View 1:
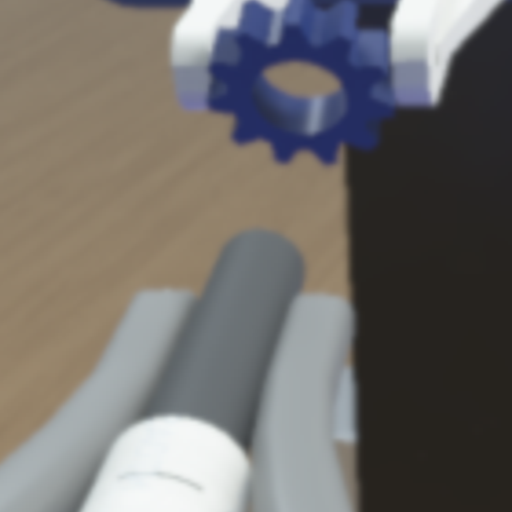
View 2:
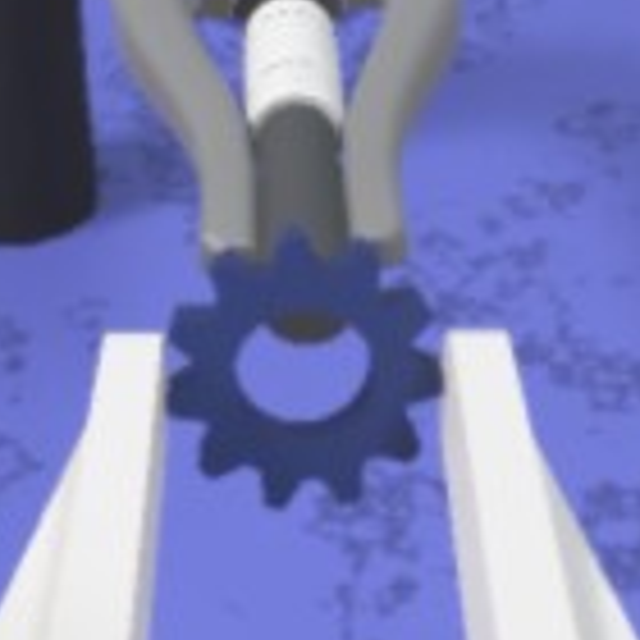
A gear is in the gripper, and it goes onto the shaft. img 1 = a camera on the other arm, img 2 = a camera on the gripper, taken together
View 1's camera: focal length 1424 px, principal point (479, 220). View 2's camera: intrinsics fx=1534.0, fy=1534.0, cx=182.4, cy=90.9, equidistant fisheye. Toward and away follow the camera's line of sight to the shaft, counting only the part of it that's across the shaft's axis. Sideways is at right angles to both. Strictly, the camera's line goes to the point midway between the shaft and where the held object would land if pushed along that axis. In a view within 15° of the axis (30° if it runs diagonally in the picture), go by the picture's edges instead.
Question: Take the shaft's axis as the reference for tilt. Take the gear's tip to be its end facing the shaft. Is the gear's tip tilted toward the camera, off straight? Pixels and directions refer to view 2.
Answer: No.

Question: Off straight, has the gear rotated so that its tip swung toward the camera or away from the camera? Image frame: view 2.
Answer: Away from the camera

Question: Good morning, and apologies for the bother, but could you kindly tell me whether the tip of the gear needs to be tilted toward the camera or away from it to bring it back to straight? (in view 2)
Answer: Toward

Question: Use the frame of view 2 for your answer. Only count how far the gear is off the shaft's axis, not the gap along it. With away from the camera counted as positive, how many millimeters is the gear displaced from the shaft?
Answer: -11.8 mm

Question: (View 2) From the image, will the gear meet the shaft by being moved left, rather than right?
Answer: No

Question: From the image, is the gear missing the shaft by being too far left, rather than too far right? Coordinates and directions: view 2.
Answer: Yes

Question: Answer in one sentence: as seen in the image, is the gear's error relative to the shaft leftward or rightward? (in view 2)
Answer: Its error is leftward.
